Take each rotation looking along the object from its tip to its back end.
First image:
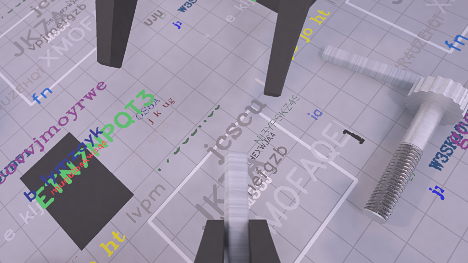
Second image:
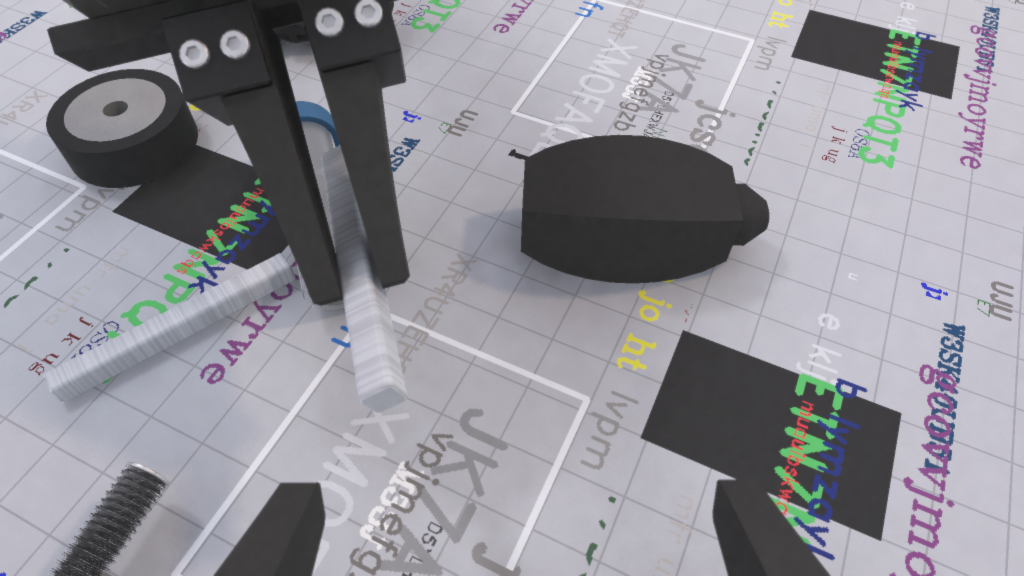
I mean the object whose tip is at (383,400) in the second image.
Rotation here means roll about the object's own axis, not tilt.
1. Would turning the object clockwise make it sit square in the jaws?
Yes
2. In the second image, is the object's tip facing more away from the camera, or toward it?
Toward
